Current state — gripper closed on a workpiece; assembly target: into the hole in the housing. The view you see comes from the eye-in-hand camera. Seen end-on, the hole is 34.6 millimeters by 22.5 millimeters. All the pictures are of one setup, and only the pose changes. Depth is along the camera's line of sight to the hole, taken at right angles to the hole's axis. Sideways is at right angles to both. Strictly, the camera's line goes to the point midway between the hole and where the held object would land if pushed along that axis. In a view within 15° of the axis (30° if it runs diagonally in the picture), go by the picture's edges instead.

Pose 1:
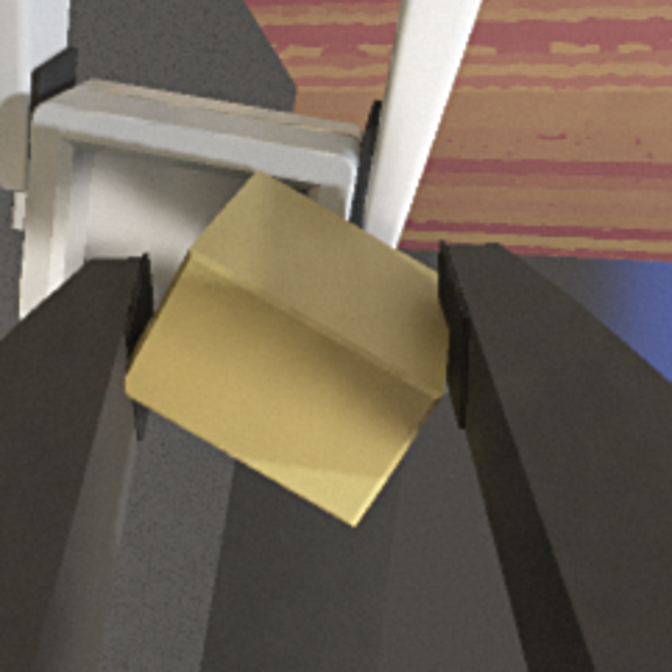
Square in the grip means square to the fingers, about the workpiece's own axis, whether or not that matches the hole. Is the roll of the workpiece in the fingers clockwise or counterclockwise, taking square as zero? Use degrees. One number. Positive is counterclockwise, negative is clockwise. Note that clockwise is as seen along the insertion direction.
-31

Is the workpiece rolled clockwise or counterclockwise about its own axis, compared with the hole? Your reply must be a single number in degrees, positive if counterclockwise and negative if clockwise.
-20

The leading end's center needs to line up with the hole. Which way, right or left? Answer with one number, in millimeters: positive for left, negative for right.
+20.8
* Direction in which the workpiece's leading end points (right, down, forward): [0.18, -0.31, 0.93]

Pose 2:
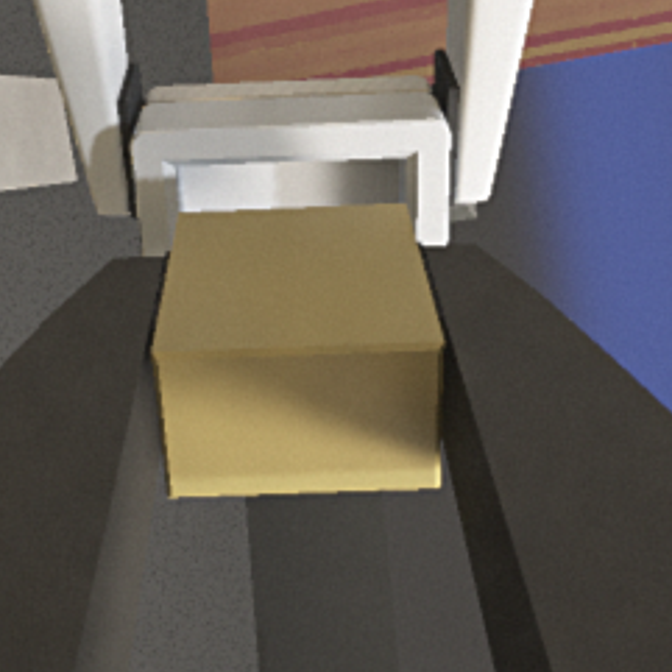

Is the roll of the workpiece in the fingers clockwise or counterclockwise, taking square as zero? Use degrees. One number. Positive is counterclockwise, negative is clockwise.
0

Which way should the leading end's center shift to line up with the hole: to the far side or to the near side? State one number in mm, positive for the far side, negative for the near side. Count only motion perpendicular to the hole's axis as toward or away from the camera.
0.0

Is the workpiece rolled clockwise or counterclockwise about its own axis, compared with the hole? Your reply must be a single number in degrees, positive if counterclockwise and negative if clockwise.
0

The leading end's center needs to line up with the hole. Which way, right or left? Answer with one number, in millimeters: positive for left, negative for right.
0.0

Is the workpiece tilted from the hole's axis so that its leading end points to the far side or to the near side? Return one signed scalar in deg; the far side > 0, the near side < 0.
0
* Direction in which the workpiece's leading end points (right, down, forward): [0.00, -0.45, 0.89]

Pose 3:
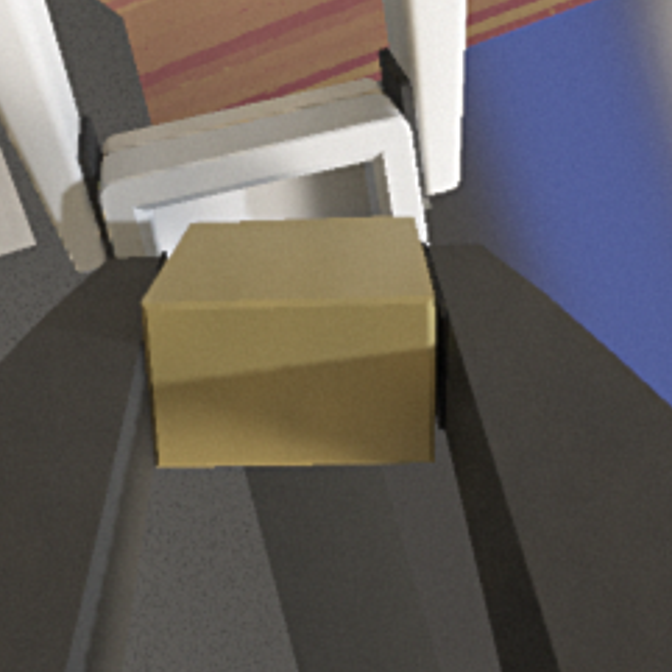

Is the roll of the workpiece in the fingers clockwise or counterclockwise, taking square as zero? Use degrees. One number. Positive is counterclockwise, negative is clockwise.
0

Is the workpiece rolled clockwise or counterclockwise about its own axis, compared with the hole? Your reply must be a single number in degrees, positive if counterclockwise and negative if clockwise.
-9

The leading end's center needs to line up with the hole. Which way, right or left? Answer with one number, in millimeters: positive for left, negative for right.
+3.0

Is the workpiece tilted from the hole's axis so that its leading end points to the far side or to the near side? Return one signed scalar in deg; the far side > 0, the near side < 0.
+11
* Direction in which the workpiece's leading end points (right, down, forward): [0.07, -0.28, 0.96]

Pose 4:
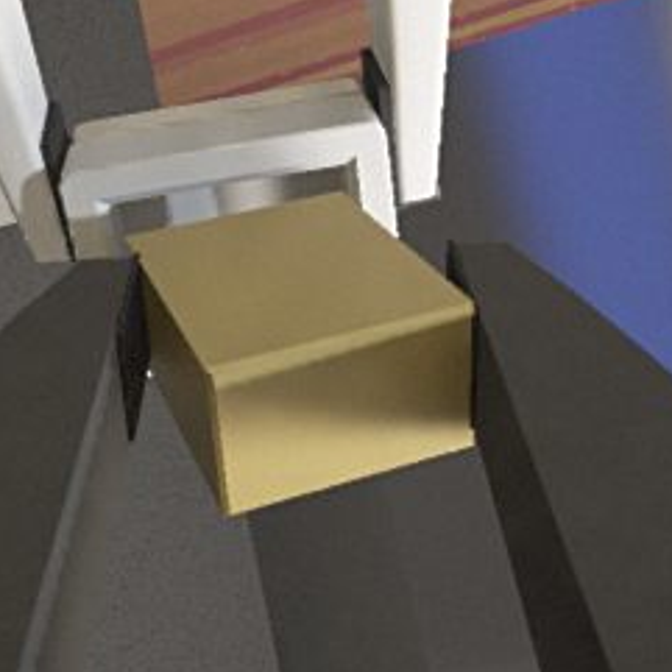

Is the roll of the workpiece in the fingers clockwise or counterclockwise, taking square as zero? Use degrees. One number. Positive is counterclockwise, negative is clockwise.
+2

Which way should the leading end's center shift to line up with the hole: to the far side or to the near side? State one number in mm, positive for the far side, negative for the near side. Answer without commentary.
+0.2

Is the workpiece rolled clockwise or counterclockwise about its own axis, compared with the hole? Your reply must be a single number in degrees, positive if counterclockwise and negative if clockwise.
-4

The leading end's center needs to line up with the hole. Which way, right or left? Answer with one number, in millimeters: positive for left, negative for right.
0.0

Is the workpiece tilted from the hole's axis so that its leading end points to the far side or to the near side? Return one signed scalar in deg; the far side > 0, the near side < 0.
0
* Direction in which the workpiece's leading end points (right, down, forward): [-0.33, -0.40, 0.86]
